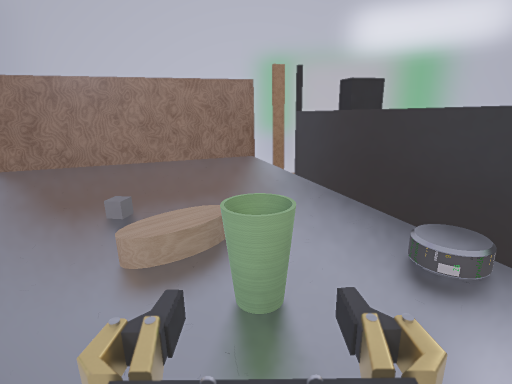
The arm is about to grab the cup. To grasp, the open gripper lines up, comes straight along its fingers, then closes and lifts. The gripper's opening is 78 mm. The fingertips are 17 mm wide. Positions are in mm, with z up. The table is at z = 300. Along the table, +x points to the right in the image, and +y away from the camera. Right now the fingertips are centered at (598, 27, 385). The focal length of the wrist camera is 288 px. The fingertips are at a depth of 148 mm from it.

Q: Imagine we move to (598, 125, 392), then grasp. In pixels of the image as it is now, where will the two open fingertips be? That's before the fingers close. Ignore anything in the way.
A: (212, 222) and (305, 221)

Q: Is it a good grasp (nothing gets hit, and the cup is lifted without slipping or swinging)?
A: No.

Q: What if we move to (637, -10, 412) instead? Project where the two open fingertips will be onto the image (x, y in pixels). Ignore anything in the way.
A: (260, 303) and (474, 300)

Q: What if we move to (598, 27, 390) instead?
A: (183, 295) and (336, 293)

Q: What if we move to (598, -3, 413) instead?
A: (160, 291) and (360, 288)

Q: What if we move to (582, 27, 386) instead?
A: (152, 302) and (304, 300)

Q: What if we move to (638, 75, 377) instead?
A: (260, 268) and (375, 267)

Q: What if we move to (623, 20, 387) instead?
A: (231, 310) and (391, 308)

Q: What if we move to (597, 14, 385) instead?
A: (175, 322) and (341, 320)
